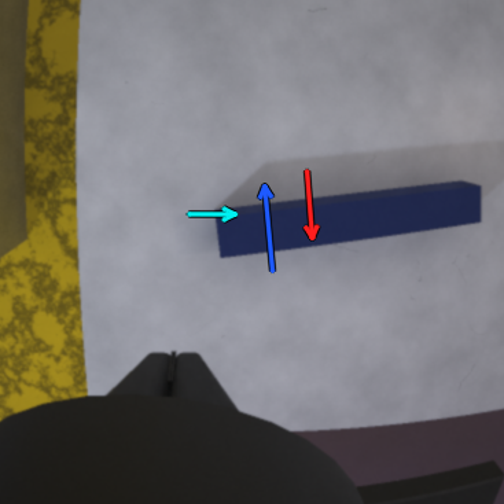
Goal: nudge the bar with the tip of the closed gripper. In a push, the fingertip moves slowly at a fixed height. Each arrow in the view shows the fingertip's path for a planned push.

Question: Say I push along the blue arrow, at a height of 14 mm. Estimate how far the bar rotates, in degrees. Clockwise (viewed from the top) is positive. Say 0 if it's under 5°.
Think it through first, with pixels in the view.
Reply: The push goes from (272, 270) to (264, 186).
In the view, it goes mostly up.
The center of mass is at (354, 216).
The push's line passes left of the center of mass.
Pushing up, left of the center of mass, turns it clockwise.
Answer: 25
